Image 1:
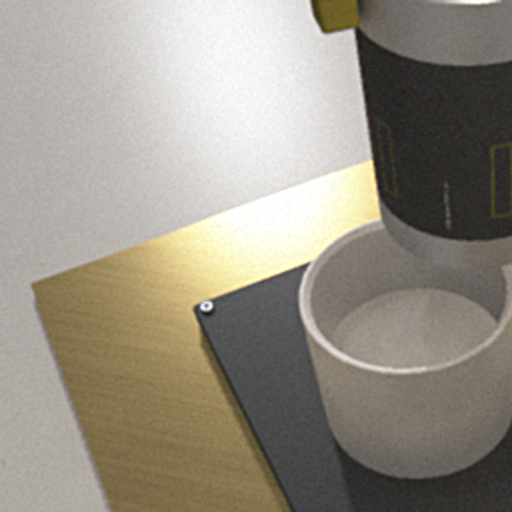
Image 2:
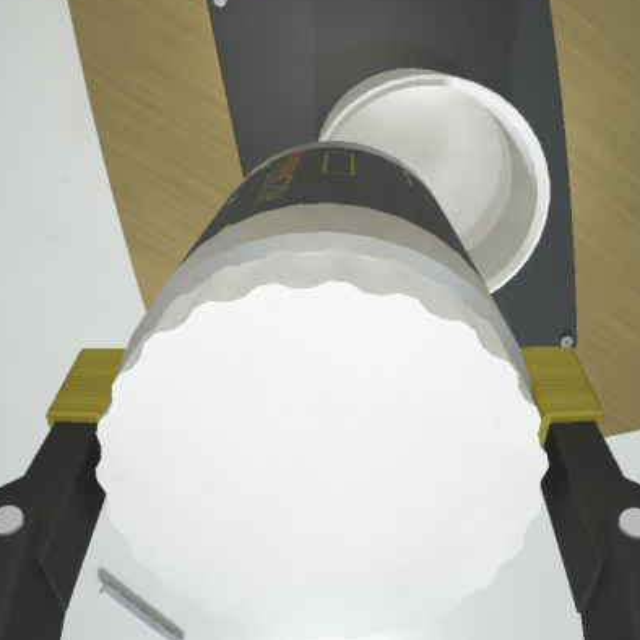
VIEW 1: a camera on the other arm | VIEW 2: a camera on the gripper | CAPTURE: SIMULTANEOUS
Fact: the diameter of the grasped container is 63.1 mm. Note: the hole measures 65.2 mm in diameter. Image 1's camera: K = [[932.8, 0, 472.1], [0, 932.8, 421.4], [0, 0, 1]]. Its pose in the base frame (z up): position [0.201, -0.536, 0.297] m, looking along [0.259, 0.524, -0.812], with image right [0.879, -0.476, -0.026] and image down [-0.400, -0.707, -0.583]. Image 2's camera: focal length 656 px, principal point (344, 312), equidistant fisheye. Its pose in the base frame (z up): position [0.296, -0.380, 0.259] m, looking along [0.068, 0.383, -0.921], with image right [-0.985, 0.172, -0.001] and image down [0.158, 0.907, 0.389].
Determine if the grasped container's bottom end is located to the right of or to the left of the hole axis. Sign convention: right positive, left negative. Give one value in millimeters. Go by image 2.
-28.2
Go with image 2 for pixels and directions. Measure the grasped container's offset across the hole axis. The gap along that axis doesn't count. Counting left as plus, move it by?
-28.2 mm
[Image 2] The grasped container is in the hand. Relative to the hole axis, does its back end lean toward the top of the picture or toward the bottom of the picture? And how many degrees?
0°
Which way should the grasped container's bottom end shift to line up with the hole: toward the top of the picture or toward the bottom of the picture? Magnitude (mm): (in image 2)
12.3 mm up
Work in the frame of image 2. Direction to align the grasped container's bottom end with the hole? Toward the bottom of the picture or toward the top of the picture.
up
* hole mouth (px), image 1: (408, 288)
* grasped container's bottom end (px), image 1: (476, 204)
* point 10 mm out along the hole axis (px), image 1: (405, 266)
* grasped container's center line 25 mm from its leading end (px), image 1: (474, 140)
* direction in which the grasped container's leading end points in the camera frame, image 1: [0.03, 0.58, 0.81]
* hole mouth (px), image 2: (431, 198)
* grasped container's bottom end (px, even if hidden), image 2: (332, 255)
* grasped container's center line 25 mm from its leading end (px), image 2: (330, 288)
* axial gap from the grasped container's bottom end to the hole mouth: 17.0 mm
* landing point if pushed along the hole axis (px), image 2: (333, 238)
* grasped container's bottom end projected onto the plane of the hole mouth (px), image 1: (477, 242)
